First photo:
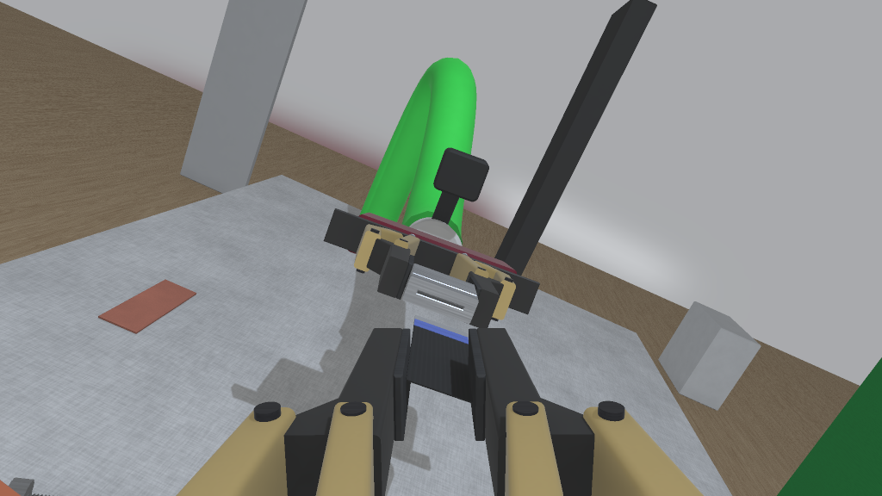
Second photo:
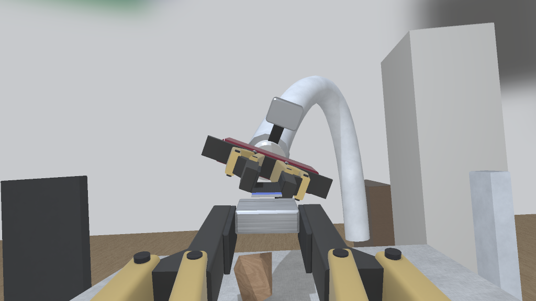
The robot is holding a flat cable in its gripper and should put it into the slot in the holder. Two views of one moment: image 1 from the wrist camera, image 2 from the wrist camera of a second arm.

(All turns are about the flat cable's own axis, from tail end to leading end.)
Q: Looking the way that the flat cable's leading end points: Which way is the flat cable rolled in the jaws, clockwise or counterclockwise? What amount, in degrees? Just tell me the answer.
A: clockwise, 20.4°

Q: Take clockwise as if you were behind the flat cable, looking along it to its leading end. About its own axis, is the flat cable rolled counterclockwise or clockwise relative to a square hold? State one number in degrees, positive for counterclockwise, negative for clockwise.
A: -20.4

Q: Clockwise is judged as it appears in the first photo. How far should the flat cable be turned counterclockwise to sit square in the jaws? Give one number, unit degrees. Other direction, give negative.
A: +20.4

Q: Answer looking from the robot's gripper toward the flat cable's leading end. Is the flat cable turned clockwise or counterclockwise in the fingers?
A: clockwise
